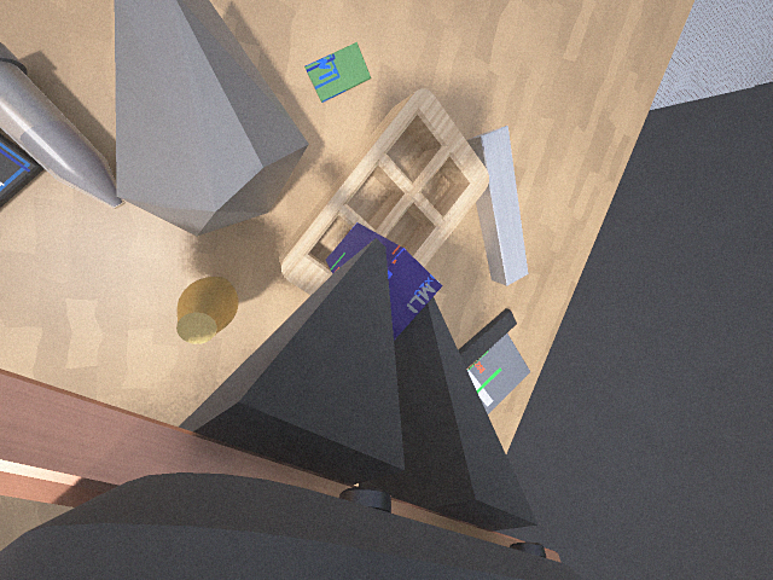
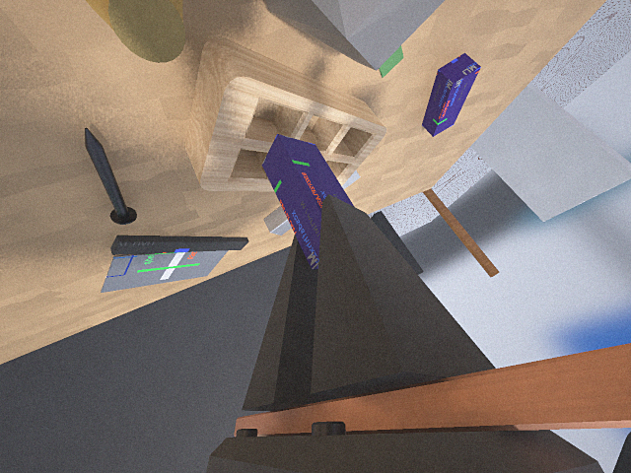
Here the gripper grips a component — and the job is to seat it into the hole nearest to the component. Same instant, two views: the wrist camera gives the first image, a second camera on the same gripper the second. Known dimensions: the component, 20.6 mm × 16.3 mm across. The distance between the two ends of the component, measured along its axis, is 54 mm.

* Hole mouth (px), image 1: x=339, y=247
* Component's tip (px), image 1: x=355, y=253
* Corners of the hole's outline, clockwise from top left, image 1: x=339, y=215, x=368, y=240, x=339, y=278, x=308, y=254
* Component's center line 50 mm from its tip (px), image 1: x=394, y=292
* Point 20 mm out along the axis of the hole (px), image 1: x=350, y=255
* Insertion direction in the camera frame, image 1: [-0.37, -0.30, 0.88]
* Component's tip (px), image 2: x=289, y=154
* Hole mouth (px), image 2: x=275, y=127
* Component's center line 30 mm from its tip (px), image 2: x=317, y=205
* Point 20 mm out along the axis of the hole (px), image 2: x=295, y=158
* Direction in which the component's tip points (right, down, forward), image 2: [-0.42, -0.82, 0.38]
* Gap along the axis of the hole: 13.3 mm
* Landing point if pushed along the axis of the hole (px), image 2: x=277, y=134
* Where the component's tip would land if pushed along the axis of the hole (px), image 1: x=347, y=248

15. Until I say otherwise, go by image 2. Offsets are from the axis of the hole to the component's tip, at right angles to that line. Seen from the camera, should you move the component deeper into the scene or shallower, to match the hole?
Shallower

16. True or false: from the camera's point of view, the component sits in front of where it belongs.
False

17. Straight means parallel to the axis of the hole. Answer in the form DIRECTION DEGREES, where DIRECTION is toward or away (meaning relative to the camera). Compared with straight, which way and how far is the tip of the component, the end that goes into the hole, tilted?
away 4

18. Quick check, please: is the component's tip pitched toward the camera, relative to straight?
No

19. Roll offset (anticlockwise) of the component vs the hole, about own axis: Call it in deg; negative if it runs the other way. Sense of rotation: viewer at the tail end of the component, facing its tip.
-1

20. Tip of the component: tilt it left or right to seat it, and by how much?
Left by 2°

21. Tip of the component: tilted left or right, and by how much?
Right by 2°

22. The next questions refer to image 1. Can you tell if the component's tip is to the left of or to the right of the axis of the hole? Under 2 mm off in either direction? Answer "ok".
Right

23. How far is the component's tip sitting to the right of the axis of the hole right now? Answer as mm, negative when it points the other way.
4.1
